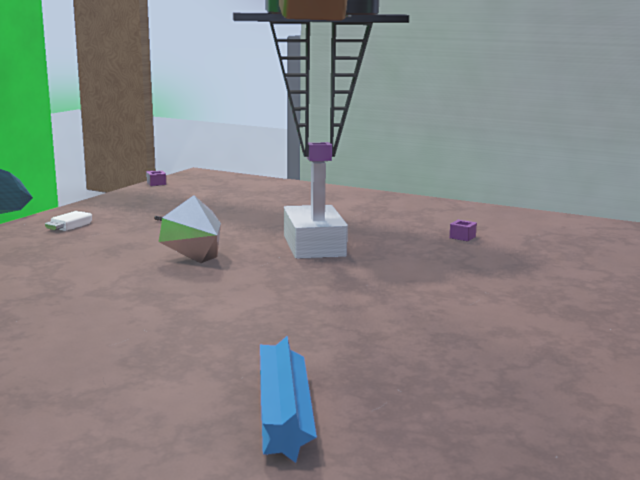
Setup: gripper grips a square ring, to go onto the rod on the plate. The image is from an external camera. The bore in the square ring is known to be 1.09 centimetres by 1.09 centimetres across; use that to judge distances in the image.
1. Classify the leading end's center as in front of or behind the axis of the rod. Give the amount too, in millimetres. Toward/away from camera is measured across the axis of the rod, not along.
Can't tell exactly from this view: probably between 13 mm in front and 4 mm behind. I'd look again from closer, or from another side.
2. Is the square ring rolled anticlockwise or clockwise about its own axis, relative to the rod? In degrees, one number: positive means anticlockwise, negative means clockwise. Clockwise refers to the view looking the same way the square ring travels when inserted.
-1.9
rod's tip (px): x=318, y=162
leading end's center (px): x=319, y=159
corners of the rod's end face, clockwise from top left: x=311, y=160, x=323, y=160, x=325, y=163, x=313, y=163
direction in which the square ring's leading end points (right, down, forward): [-0.01, 0.97, 0.23]
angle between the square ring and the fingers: 4.0 degrees
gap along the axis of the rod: 2 mm
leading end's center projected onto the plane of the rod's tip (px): x=319, y=162
